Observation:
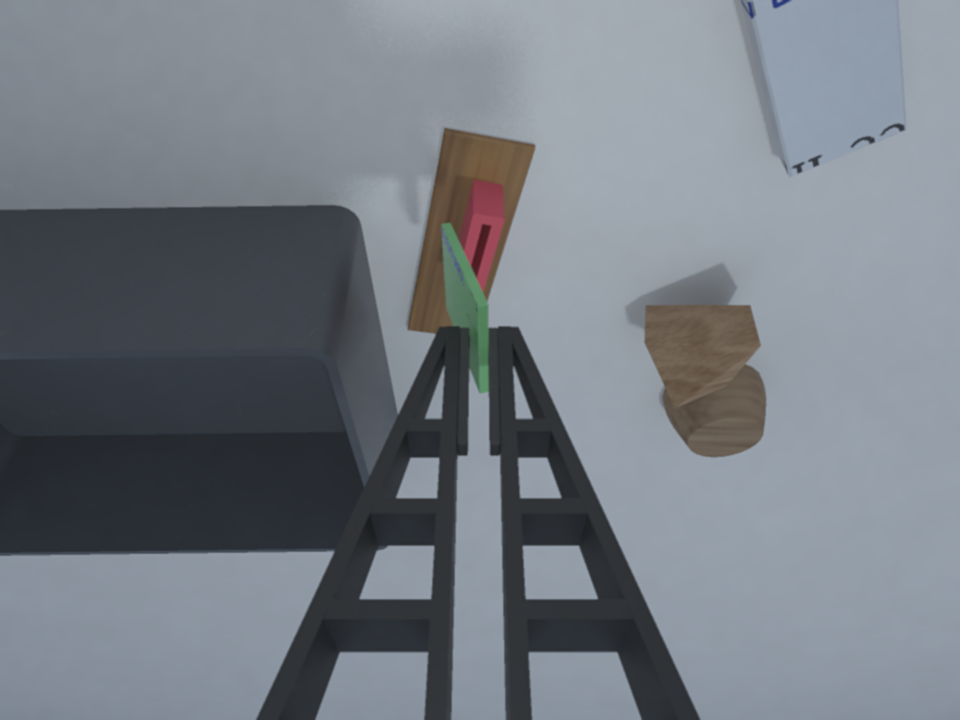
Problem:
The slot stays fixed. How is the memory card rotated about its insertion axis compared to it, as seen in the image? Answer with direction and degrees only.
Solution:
counterclockwise 12 degrees
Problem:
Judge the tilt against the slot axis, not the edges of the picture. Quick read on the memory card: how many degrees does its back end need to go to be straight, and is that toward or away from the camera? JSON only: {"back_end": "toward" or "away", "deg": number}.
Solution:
{"back_end": "away", "deg": 9}
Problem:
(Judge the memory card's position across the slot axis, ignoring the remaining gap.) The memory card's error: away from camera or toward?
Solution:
Toward the camera.
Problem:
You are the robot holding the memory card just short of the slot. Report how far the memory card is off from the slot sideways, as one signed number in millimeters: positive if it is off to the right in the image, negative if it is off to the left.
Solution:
-7.2 mm
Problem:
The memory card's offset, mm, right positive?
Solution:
-7.2 mm
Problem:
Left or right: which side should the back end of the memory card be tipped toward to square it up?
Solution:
Left
